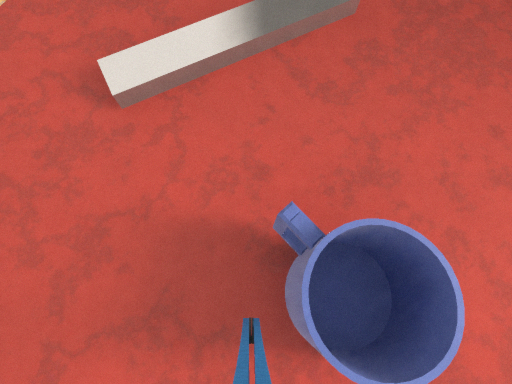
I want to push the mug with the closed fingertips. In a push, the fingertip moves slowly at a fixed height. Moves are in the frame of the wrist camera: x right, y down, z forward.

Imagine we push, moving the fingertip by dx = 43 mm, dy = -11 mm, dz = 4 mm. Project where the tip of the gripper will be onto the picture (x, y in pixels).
[326, 297]

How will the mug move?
It slides along with almost no turn.

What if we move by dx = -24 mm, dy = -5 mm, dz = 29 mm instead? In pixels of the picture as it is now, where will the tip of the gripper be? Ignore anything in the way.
[215, 293]

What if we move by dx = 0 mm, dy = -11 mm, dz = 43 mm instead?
[252, 278]

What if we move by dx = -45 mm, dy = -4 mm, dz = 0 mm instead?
[170, 313]

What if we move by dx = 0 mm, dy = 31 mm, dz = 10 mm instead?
[251, 366]
